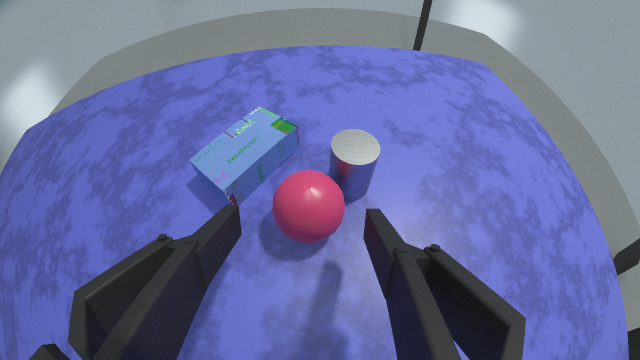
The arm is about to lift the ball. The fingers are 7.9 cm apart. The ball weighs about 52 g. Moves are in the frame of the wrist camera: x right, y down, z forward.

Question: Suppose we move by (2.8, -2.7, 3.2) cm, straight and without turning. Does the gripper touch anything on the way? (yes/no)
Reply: yes

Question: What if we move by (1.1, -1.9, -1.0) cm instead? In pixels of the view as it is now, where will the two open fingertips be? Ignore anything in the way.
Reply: (250, 191) and (386, 194)

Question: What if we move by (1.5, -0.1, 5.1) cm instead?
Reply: (277, 210) and (371, 212)

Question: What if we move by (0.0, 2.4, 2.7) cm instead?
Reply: (253, 245) and (357, 248)
